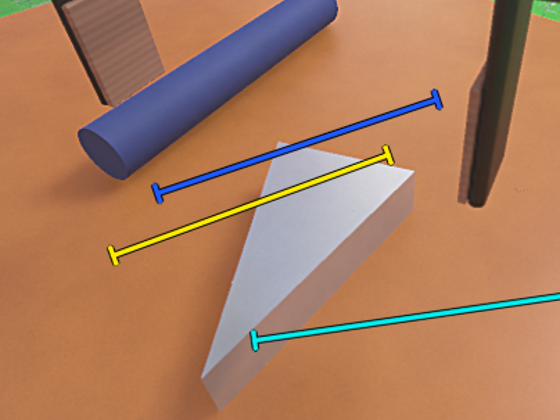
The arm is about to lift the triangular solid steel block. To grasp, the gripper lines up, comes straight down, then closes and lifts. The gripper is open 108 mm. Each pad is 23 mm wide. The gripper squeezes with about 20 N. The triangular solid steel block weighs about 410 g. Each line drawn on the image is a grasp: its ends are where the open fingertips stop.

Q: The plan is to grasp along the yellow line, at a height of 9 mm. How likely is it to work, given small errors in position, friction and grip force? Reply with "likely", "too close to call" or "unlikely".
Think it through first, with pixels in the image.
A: Open fingertips: (113, 255) and (388, 154)
Way in: clear.
The fingers overlap it by 11 mm from their tips.
They meet a corner or a slope.
That's too steep for friction to hold.
Answer: unlikely
